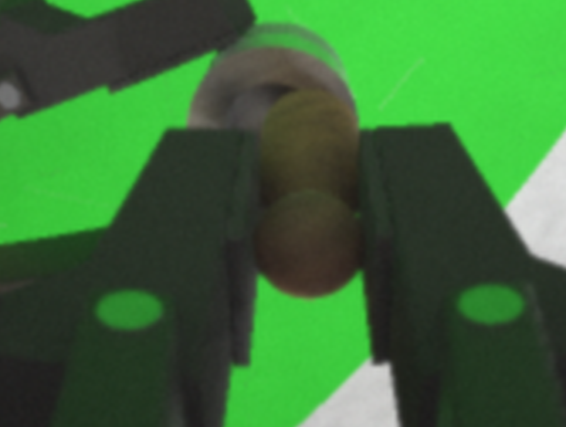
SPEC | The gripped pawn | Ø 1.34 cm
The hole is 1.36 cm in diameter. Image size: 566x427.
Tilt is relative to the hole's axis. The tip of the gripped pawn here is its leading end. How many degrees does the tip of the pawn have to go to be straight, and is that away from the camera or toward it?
8°, away from the camera
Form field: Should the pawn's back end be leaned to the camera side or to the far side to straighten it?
The back end should be leaned 8° to the camera side.
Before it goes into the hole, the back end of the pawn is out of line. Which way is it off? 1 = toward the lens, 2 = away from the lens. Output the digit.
2
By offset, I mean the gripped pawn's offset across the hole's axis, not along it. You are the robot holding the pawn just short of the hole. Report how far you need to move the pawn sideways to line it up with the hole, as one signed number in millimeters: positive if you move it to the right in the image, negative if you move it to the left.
-5 mm
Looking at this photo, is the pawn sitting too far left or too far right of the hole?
It's sitting too far right.
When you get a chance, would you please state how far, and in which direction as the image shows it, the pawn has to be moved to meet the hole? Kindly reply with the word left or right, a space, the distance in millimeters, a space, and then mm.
left 5 mm
